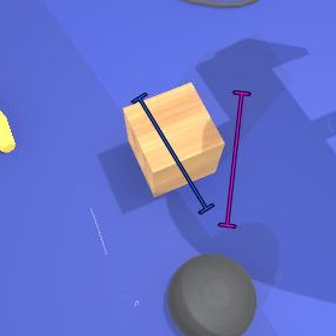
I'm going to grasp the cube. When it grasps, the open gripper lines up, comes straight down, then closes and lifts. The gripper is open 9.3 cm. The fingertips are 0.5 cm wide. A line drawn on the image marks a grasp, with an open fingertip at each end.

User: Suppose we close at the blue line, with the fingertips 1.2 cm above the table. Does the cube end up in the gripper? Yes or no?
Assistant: Yes
